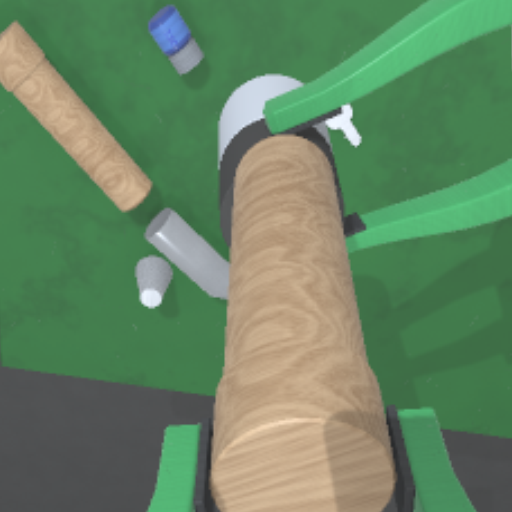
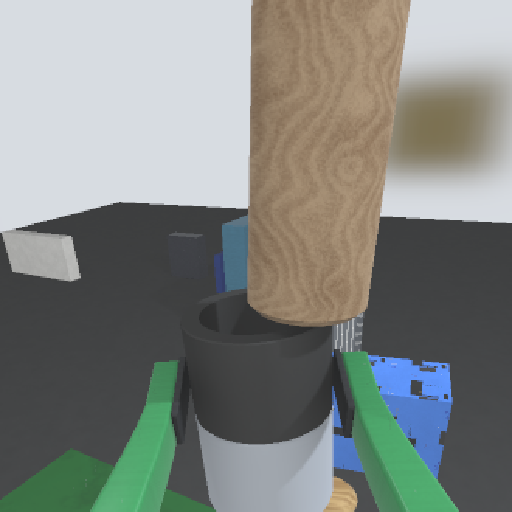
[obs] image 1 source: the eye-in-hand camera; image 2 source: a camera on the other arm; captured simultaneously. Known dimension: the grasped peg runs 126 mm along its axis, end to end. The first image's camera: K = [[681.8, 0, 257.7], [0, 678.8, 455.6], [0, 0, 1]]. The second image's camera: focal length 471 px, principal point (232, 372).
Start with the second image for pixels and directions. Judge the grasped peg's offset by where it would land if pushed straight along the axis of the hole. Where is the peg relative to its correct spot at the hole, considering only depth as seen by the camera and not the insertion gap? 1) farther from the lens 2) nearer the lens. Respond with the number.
2
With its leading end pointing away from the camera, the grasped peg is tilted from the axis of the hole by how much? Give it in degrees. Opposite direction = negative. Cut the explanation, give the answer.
-1
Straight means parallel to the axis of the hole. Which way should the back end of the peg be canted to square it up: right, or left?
It should be canted left.
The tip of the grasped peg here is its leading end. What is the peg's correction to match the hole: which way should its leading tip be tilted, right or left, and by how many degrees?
Right, 6 degrees
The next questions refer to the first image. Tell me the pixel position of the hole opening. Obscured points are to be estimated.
(282, 220)
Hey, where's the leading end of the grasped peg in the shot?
(283, 183)
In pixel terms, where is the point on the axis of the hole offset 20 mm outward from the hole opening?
(286, 256)
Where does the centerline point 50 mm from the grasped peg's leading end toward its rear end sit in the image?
(288, 267)
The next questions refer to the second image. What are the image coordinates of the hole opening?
(255, 311)
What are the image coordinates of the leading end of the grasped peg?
(305, 307)
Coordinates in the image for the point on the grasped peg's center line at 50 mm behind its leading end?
(323, 77)
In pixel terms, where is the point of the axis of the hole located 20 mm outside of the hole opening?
(248, 235)
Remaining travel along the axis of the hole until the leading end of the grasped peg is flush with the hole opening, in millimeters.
1.4 mm
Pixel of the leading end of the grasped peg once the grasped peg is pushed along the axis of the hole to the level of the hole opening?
(306, 312)
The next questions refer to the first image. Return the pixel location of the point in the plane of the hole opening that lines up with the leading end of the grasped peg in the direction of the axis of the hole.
(283, 180)
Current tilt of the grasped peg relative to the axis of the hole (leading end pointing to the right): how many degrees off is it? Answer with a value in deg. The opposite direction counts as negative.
2
